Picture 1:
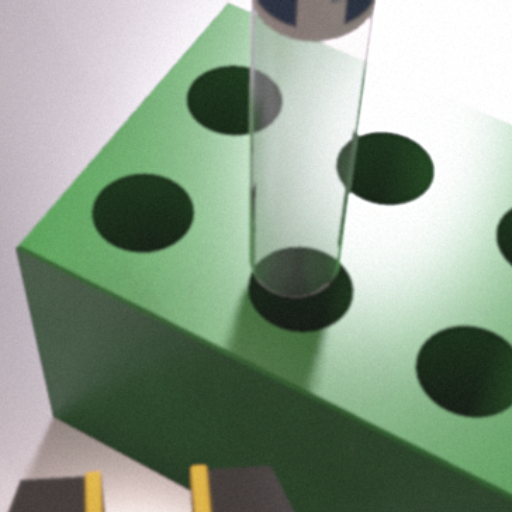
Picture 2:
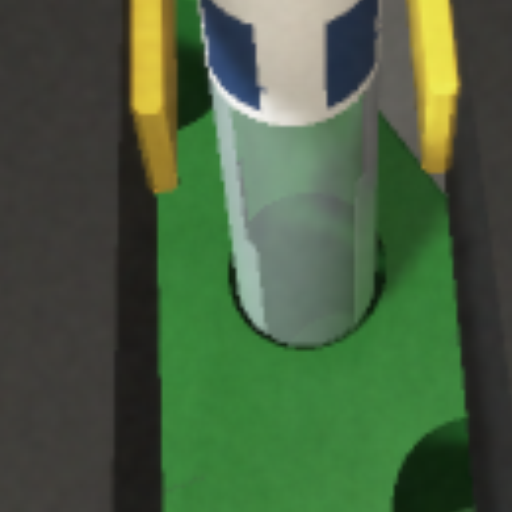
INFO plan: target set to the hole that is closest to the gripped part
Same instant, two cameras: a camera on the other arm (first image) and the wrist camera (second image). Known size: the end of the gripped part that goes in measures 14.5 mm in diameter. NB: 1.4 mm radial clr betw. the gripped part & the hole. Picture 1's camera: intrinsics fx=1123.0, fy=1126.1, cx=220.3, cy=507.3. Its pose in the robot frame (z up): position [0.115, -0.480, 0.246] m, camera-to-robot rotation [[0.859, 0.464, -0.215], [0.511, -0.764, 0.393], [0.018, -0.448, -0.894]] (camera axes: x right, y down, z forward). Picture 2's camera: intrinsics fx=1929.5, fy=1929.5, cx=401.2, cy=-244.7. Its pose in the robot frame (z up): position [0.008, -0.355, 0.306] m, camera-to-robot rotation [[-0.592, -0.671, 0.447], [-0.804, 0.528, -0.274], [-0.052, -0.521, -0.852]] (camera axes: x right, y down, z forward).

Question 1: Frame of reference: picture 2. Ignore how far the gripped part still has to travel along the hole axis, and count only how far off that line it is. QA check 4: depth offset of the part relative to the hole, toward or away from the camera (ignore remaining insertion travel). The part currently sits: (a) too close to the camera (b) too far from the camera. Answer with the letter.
a
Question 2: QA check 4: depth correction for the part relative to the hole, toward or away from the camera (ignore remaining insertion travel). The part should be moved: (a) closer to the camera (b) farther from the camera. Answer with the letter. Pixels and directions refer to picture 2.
b
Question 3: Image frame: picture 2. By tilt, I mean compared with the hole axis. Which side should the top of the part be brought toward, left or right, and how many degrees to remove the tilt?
Left, 5°
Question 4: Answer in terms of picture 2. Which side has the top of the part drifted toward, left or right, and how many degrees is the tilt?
Right, 5°
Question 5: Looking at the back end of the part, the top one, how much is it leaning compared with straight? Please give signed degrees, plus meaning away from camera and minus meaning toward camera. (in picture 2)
+3°
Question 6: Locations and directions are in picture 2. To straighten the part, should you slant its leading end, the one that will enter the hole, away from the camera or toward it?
away
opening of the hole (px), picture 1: (300, 288)
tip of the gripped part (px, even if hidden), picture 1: (294, 260)
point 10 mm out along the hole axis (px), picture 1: (306, 248)
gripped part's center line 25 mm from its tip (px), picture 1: (301, 158)
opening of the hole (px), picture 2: (307, 269)
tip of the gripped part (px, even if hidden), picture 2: (306, 281)
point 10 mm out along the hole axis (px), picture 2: (298, 241)
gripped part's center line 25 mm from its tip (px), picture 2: (301, 186)
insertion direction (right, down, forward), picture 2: [0.05, 0.52, 0.85]
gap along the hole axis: 4.3 mm
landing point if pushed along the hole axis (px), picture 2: (310, 292)
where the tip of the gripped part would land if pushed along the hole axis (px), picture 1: (292, 277)
